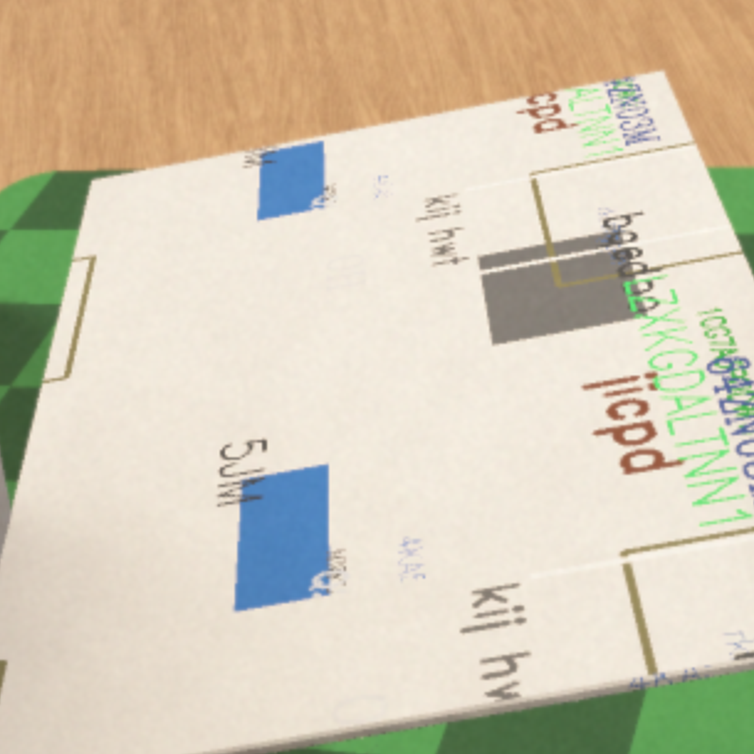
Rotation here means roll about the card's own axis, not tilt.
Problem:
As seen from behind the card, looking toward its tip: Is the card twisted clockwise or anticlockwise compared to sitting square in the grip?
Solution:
anticlockwise
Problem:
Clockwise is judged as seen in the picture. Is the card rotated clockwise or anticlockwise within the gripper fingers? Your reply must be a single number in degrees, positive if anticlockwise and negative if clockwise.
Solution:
7
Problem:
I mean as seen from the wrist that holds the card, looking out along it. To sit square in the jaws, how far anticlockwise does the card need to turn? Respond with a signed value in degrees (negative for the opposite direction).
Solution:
-7
